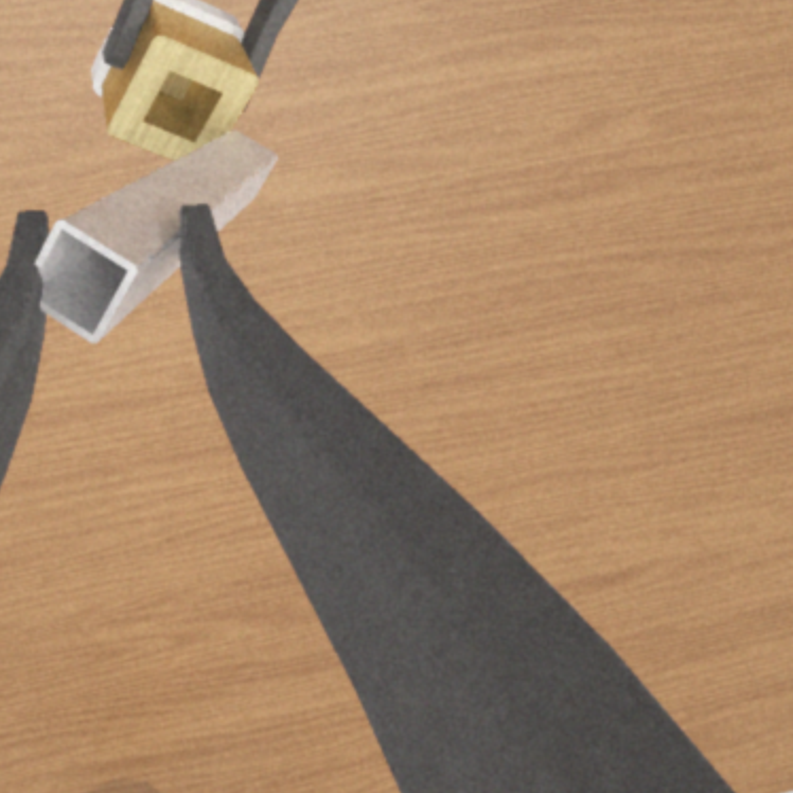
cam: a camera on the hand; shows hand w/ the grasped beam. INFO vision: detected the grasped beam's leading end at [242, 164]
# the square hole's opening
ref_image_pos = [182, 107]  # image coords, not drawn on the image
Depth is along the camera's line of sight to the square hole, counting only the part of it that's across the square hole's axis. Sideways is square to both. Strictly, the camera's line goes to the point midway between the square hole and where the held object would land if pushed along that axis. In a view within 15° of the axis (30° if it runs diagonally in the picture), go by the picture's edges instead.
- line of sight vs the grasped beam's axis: 13.7°

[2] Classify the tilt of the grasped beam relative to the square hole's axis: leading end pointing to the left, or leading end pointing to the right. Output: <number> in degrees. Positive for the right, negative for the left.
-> +14.2

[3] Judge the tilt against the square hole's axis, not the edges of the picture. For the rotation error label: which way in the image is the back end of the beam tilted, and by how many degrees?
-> Left, 14.2°
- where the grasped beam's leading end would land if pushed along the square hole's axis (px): [237, 150]
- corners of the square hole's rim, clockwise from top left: [169, 70], [223, 92], [195, 143], [142, 121]

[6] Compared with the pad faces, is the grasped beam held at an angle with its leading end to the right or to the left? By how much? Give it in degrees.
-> 18.7° right

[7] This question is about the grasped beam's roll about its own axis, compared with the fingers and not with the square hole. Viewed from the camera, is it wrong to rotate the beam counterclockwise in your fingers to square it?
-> No
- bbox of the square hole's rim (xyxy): [142, 70, 223, 143]

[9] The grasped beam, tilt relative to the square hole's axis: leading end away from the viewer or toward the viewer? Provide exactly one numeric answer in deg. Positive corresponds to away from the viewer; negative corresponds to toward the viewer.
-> +26.1

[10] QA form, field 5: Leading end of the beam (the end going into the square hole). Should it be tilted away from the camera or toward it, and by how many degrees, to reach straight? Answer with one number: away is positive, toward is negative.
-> -26.1°

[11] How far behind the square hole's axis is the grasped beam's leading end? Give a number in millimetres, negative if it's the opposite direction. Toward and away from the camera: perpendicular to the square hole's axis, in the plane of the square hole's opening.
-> +13

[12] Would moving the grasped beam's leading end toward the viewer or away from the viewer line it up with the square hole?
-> toward
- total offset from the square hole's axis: 14 mm
